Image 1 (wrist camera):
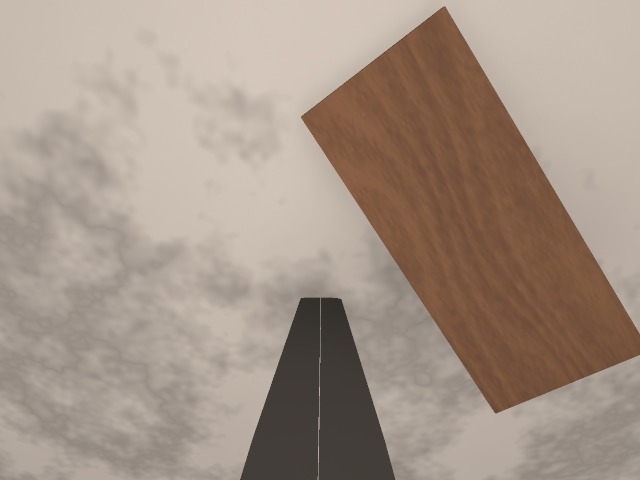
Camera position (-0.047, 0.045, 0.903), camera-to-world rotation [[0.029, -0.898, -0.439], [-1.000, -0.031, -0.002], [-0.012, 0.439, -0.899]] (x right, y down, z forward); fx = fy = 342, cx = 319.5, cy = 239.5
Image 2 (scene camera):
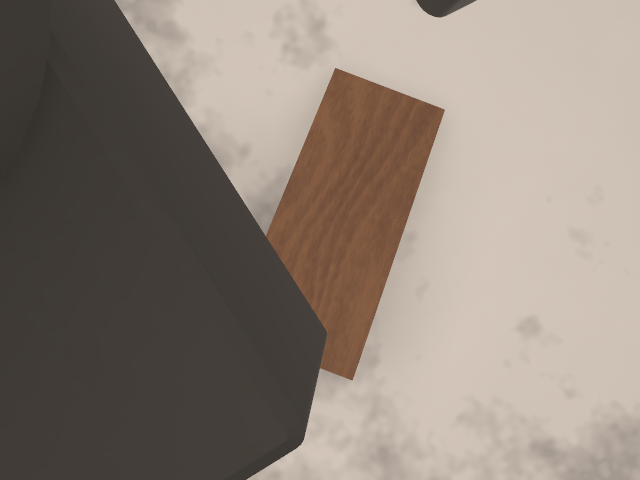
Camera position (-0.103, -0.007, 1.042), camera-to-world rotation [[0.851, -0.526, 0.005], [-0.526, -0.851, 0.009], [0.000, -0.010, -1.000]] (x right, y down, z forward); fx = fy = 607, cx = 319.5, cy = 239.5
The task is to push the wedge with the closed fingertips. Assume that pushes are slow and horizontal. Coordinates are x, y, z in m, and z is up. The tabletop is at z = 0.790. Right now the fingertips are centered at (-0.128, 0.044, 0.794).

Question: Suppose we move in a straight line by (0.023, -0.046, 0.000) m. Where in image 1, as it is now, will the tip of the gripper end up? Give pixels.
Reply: (451, 256)

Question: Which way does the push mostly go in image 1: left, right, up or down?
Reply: right

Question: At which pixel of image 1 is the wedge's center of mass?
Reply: (484, 258)

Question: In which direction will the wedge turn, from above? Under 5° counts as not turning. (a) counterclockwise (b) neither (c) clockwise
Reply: b

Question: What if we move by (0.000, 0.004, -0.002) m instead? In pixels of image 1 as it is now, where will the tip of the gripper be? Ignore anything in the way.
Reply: (311, 300)

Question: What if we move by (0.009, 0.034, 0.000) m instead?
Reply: (232, 282)

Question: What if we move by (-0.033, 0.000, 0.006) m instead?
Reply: (318, 377)
